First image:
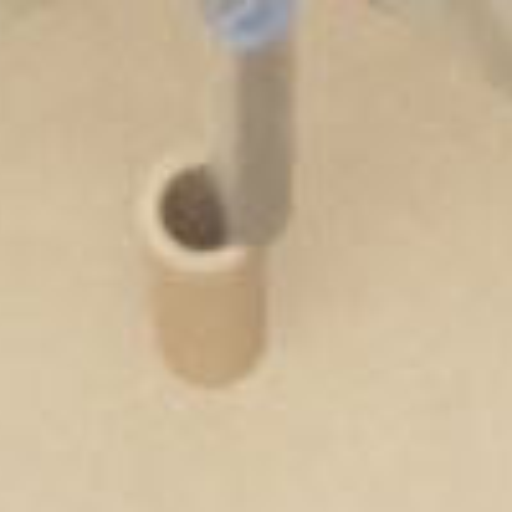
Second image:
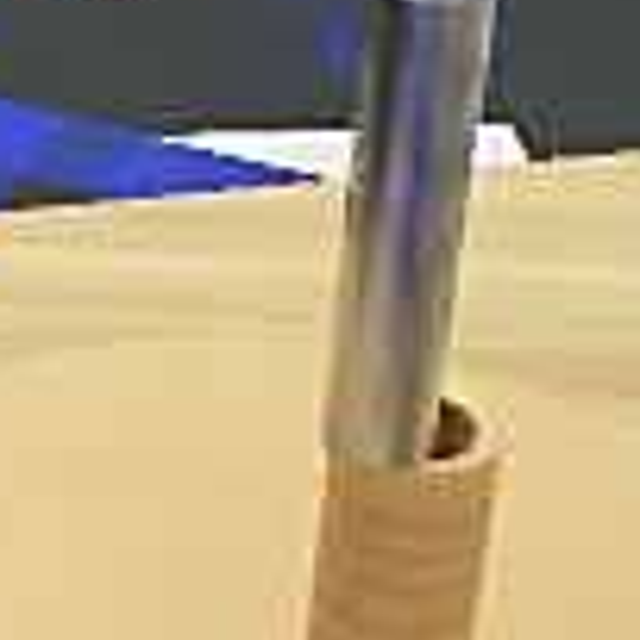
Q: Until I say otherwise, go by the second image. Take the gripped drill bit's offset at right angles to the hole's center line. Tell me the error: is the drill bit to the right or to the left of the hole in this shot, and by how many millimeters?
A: To the left, 2.2 millimeters
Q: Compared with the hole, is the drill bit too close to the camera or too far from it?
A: Too close
